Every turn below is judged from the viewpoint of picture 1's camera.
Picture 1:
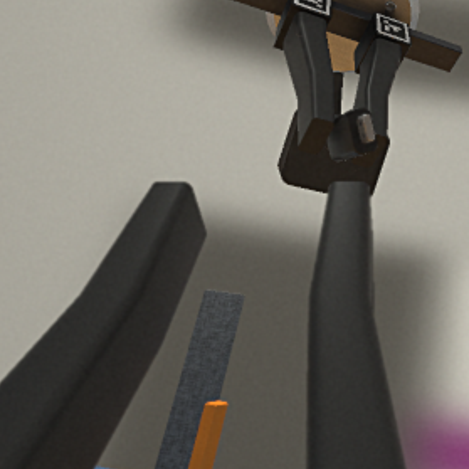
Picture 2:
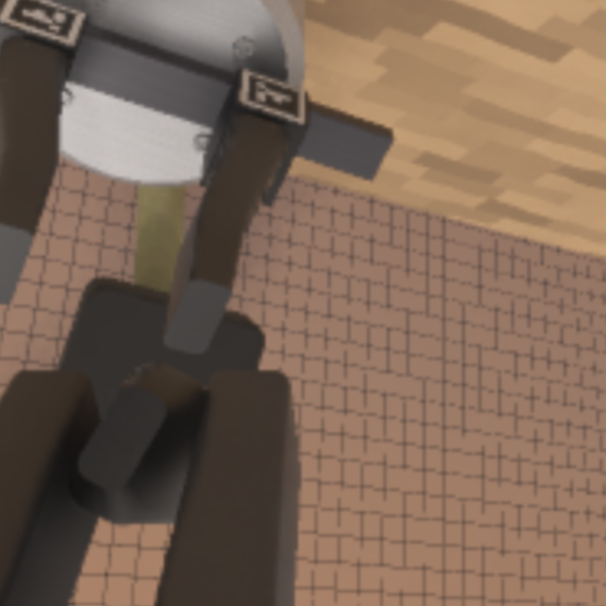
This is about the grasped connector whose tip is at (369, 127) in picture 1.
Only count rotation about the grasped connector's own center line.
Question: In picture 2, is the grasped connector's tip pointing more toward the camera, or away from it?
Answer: away
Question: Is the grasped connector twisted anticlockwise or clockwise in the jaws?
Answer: anticlockwise
